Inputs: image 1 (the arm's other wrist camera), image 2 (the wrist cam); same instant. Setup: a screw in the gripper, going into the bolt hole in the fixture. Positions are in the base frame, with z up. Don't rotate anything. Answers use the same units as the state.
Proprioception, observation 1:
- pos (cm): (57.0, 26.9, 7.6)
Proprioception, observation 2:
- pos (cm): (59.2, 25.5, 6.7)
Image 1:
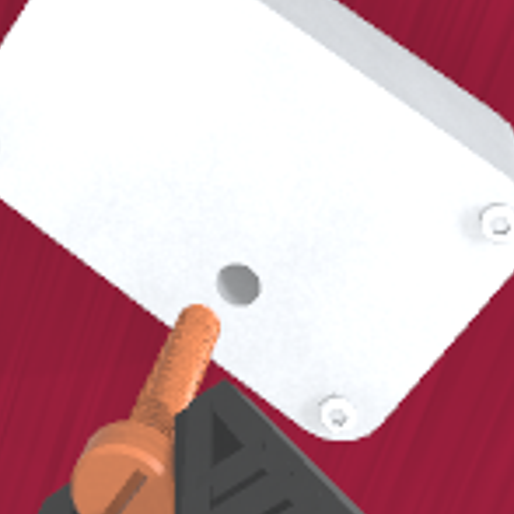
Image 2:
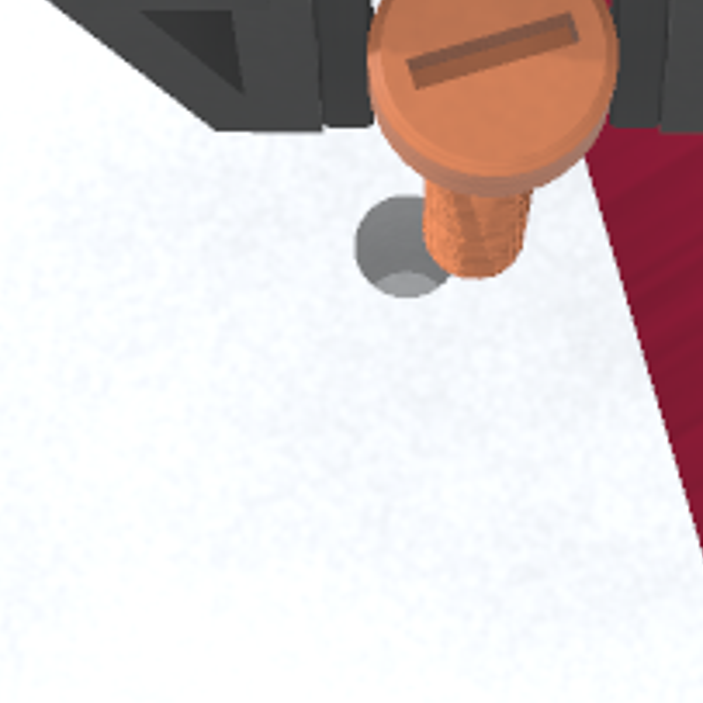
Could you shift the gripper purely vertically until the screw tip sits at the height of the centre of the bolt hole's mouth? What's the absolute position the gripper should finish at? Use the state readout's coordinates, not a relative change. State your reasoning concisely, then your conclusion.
Now at (59.2, 25.5, 6.7)
Move by (0.0, 0.0, -0.9)
x: 59.2 + 0.0 = 59.2
y: 25.5 + 0.0 = 25.5
z: 6.7 - 0.9 = 5.8
Answer: (59.2, 25.5, 5.8)
